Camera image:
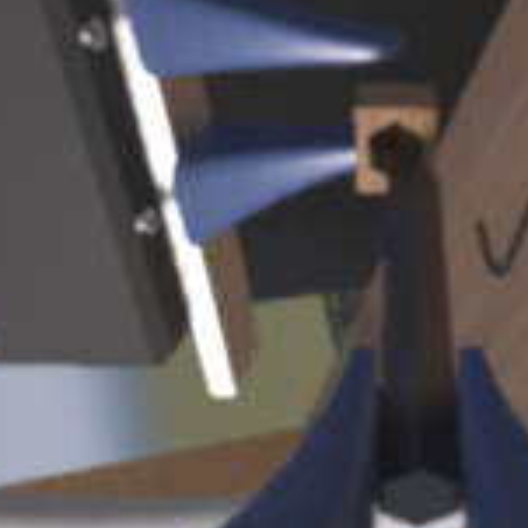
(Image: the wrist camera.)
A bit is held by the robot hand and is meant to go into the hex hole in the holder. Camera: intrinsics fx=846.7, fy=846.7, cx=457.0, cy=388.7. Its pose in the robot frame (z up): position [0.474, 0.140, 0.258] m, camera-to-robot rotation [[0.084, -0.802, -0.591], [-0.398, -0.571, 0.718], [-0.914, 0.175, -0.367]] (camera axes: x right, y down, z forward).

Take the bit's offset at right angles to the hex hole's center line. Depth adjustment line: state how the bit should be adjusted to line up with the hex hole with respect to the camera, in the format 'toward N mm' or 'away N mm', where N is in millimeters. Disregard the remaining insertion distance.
toward 4.2 mm
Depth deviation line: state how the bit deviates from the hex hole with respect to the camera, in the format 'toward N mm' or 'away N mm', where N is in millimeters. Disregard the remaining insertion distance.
away 4.2 mm
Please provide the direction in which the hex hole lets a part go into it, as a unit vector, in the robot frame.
[0.00, 0.93, -0.36]
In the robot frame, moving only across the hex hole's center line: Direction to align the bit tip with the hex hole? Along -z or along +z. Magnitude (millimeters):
2.7 mm +z
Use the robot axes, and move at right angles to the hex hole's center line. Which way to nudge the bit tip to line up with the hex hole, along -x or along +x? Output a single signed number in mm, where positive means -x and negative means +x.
-4.1
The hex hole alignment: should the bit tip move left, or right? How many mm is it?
2.8 mm left
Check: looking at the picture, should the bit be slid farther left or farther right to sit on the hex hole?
Farther left
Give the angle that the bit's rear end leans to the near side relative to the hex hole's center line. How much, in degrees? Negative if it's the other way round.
-2
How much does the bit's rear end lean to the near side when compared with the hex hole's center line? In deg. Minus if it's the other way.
-2
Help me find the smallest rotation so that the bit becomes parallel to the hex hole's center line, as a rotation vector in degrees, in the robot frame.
[-1, 1, 2]
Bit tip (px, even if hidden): [412, 186]
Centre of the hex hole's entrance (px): [395, 152]
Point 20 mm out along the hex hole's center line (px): [394, 203]
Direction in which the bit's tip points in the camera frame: [-0.05, -0.63, 0.78]
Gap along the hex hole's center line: 4.0 mm
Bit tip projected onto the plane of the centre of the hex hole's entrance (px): [412, 176]
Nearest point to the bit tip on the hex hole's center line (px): [395, 161]
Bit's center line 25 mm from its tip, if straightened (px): [412, 258]
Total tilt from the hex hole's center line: 2°
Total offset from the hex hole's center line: 5.0 mm
